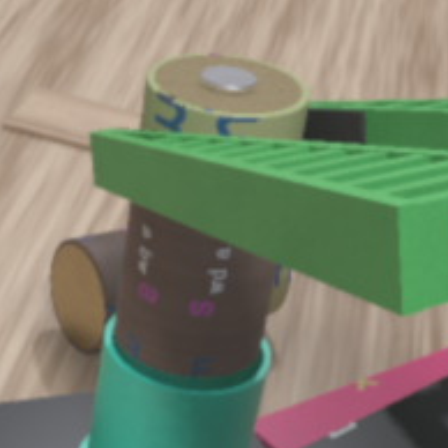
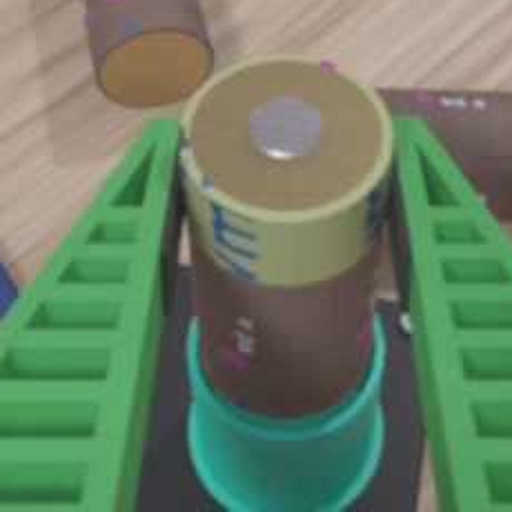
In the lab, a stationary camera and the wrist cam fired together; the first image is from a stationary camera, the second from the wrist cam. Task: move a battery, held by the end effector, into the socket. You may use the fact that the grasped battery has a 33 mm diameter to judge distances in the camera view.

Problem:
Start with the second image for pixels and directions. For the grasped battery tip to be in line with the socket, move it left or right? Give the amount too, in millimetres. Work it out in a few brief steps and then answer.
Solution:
Tip at (284, 337), socket at (285, 343)
Gap along the axis ≈ 1.9 mm
Pushed straight in, it lands at (284, 341)
Its miss has a component of 1.1 px left
Scale that way ≈ 5.24 px/mm
Offset = 1.1 / 5.24 = 0.2 mm
Answer: right, 0.2 mm
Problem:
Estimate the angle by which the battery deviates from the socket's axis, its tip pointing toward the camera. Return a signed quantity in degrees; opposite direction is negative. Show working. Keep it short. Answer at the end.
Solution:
If it were straight, the battery would be seen about 27° from end-on
It's seen about 30° from end-on
Its upper end leans 30 - 27 = 3° away from the camera, so its tip points toward the camera
Answer: 3
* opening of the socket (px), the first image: (187, 344)
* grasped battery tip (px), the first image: (187, 337)
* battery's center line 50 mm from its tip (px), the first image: (220, 132)
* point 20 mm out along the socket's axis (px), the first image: (201, 269)
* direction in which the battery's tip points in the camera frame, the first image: [-0.06, 0.85, 0.52]
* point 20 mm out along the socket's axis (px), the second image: (285, 290)
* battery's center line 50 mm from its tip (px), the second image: (285, 175)
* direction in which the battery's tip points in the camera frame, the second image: [0.00, 0.73, 0.68]
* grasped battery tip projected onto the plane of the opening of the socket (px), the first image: (185, 343)
